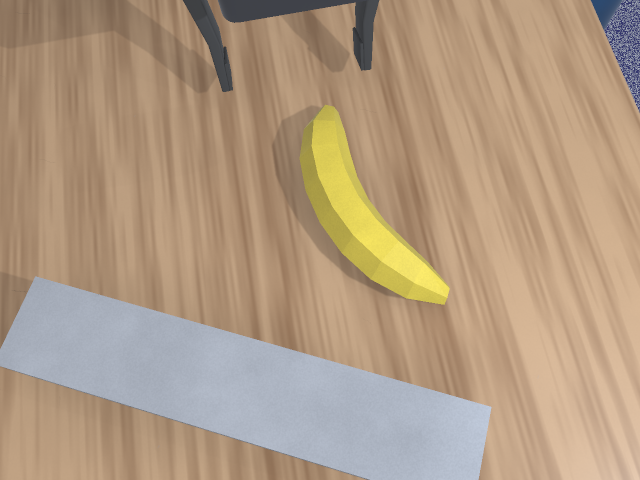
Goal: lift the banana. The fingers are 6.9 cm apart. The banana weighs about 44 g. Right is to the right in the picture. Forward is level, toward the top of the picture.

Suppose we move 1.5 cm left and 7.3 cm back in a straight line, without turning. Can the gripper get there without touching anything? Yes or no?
No
